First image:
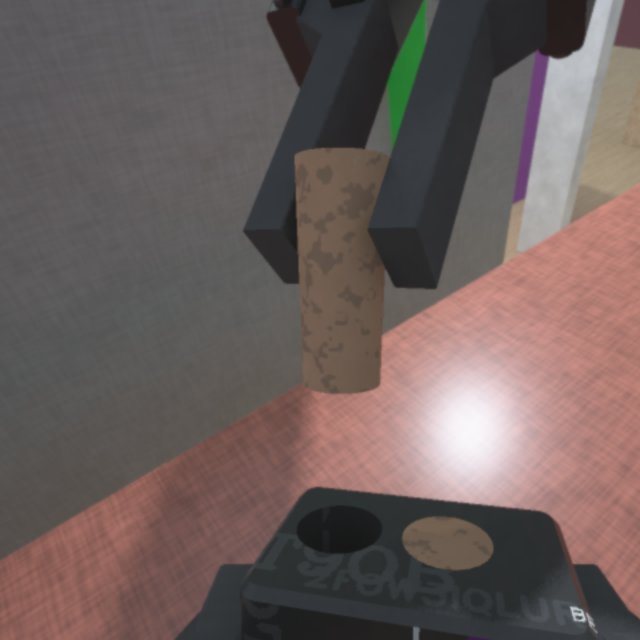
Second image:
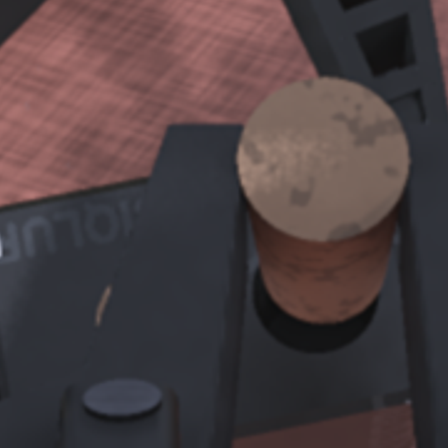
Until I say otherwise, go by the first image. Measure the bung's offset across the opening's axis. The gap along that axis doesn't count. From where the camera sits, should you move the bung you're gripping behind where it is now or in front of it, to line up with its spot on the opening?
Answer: In front
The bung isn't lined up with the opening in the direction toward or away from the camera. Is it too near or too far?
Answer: Too far
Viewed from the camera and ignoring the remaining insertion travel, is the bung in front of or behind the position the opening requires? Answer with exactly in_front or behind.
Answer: behind
